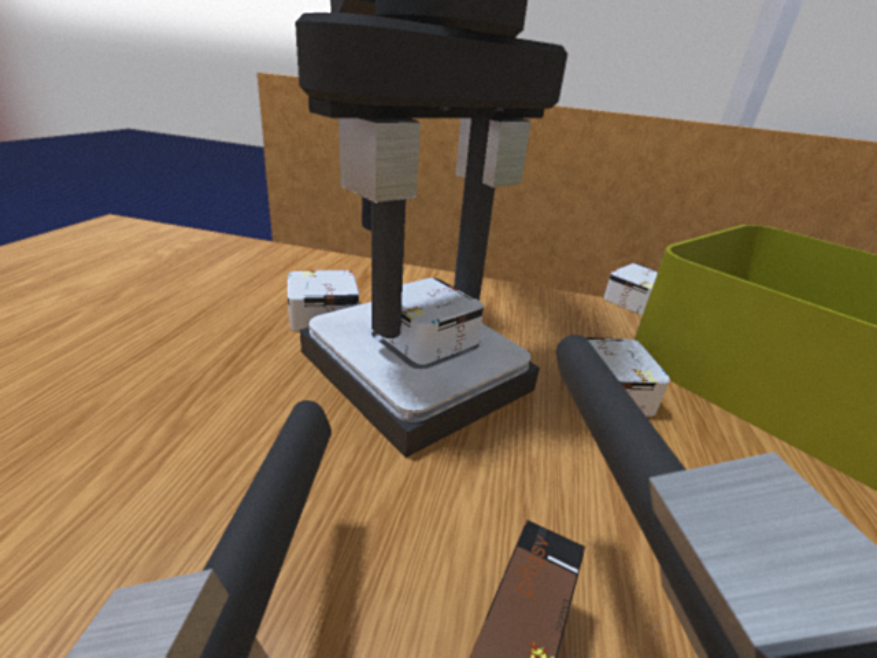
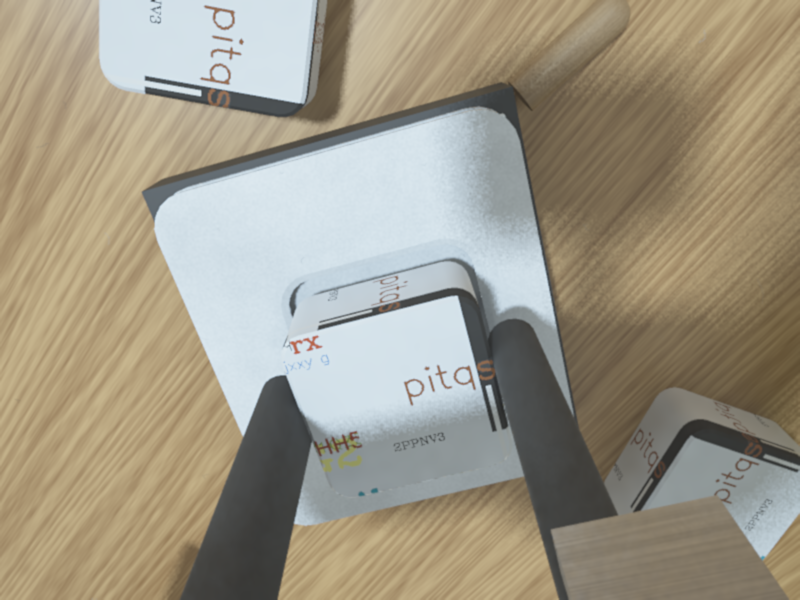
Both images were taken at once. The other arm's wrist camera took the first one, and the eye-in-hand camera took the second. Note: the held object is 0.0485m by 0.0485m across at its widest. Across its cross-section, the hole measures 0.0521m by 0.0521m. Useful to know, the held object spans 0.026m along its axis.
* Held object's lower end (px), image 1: (426, 336)
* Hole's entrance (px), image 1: (425, 337)
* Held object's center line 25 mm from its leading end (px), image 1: (429, 300)
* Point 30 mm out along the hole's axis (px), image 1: (429, 293)
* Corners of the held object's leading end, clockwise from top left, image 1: (373, 330), (432, 312), (480, 343), (420, 366)
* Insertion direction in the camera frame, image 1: [-0.09, 0.86, 0.50]
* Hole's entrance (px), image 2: (398, 348)
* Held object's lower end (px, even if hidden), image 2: (399, 355)
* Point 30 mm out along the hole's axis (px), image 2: (400, 404)
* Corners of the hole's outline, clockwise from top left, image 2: (280, 288), (467, 238), (507, 402), (337, 443)
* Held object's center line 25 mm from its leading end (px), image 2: (400, 402)
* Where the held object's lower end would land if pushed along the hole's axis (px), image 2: (399, 353)
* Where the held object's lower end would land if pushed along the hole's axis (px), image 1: (426, 338)
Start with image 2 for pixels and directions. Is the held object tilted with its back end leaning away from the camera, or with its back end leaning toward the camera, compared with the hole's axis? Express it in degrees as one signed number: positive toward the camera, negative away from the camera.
0
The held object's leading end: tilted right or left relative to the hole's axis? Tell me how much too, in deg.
0°
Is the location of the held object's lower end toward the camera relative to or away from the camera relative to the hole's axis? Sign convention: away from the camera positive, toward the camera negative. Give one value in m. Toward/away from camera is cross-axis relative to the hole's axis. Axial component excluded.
0.002
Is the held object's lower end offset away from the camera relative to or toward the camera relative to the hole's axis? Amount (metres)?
Away, 0.002 m
